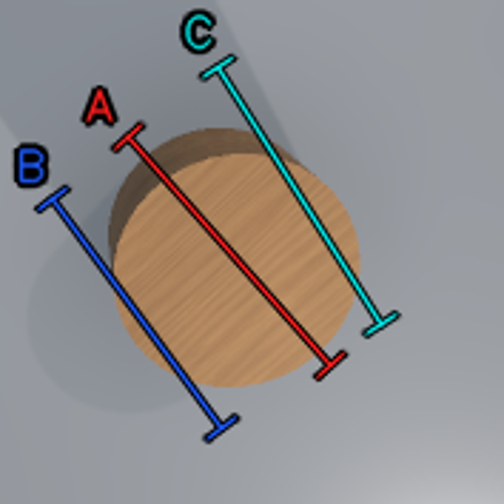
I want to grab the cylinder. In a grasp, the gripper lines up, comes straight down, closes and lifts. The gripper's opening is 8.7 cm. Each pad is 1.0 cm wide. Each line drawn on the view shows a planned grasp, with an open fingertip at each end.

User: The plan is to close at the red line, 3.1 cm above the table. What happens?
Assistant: It's held firmly, and lifts cleanly.
